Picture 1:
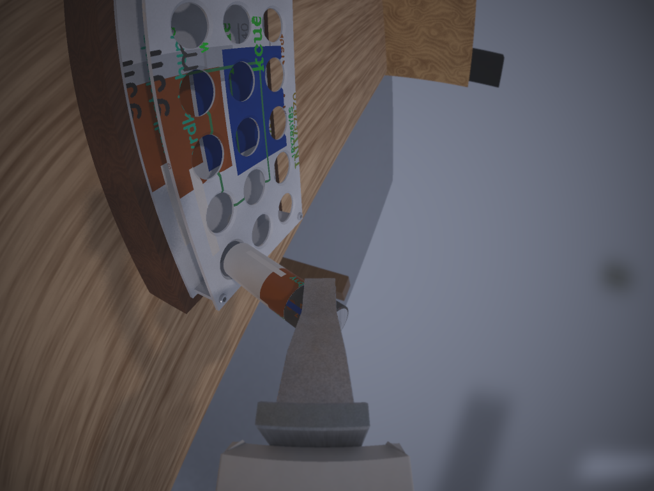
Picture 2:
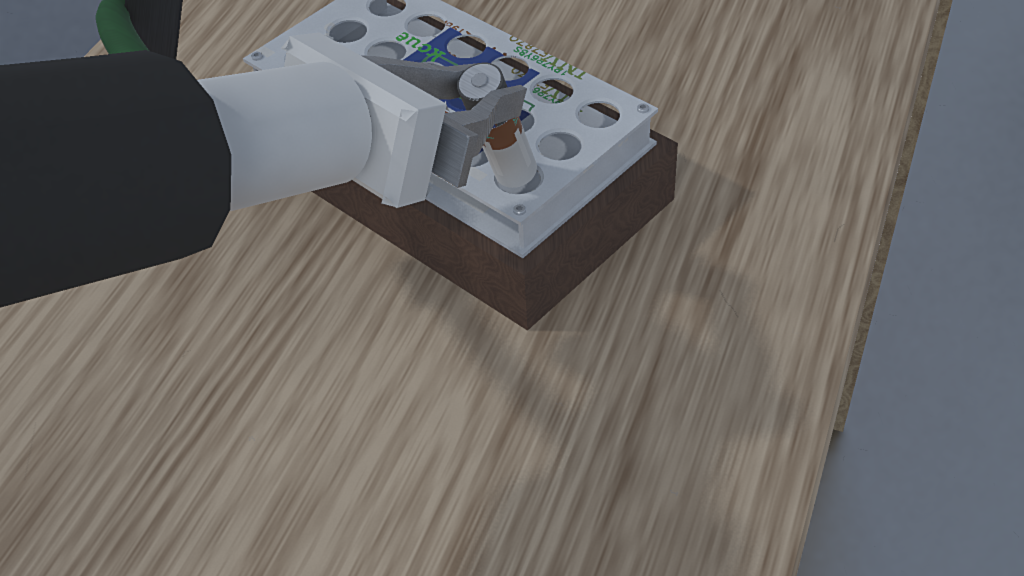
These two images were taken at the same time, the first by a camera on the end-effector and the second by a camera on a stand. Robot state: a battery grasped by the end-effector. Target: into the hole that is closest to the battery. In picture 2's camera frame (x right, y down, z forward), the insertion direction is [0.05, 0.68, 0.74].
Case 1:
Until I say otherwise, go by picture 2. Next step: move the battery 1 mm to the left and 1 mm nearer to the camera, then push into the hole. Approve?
Not yet. That move goes the wrong way. Tilt the battery's tail end 11.2° to the right and 12.4° further from the camera, pivoting on its leading end. Move the battery 1 mm to the right and 1 mm nearer to the camera. Then push it straight in.
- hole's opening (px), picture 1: (233, 259)
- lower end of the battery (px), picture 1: (238, 259)
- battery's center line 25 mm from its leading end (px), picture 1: (266, 280)
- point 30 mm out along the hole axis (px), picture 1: (277, 274)
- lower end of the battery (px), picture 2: (516, 170)
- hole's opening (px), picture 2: (518, 177)
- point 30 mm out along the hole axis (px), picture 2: (516, 129)
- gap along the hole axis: 4 mm
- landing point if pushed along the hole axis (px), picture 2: (516, 176)
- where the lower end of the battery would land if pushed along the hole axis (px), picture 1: (233, 257)
